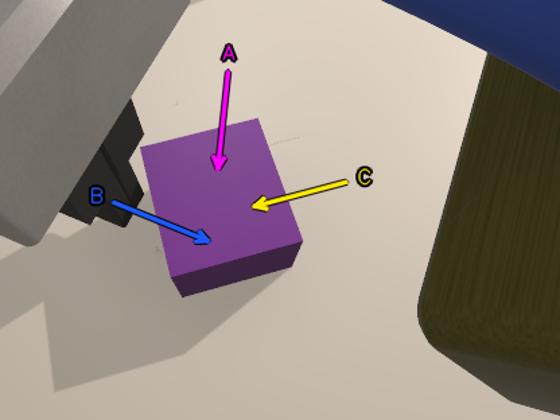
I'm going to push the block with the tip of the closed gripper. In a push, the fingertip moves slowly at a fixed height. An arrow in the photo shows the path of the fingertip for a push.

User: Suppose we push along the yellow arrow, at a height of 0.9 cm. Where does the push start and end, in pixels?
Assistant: From [346, 182] to [254, 206]

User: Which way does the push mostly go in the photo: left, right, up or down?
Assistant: left

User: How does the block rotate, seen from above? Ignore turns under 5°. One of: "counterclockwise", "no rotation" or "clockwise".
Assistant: no rotation
